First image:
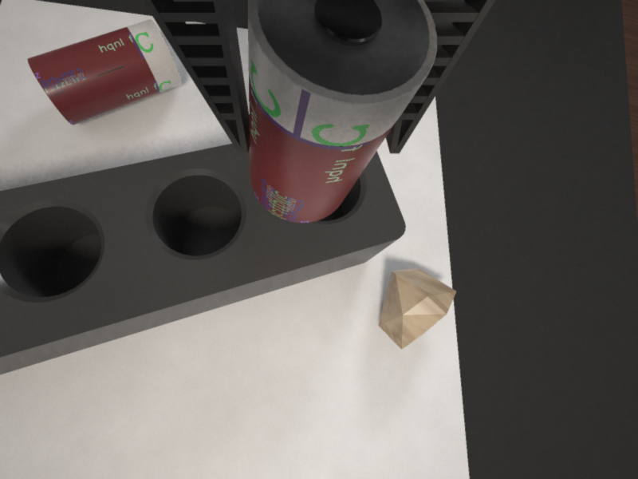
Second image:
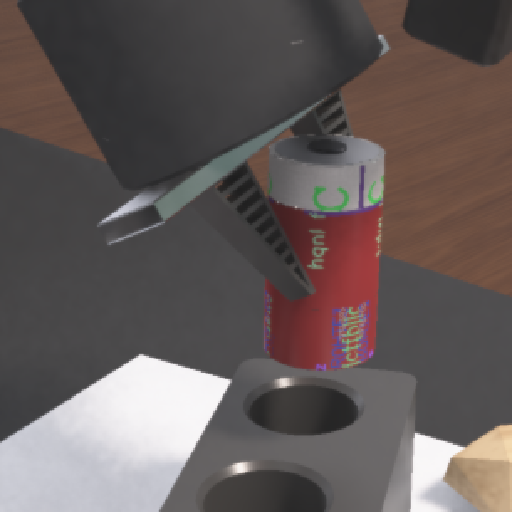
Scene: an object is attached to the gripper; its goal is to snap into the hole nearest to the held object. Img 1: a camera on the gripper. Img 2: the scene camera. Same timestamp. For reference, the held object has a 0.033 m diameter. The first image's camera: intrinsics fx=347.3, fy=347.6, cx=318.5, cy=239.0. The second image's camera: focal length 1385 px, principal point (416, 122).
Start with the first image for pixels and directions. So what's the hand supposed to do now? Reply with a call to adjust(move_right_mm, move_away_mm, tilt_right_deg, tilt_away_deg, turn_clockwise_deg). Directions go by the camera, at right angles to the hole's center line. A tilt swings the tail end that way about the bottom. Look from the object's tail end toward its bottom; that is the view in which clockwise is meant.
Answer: adjust(8.9, 14.7, -2, -1, 0)
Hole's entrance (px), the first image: (323, 181)
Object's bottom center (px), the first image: (300, 176)
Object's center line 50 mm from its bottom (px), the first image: (333, 66)
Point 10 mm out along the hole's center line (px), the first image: (327, 171)
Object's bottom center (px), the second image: (319, 347)
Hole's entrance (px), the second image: (304, 404)
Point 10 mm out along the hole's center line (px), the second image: (304, 376)
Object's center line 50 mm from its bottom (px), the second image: (325, 186)
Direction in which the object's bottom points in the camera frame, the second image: [-0.06, 0.96, 0.26]
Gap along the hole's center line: 28.0 mm
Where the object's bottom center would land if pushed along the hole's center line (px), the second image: (317, 431)
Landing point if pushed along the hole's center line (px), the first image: (293, 205)
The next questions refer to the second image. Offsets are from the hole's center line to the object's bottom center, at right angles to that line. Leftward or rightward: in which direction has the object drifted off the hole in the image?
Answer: Rightward
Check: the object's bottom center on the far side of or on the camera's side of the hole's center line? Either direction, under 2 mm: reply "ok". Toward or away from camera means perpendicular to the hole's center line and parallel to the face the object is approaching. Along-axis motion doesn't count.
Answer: Camera's side
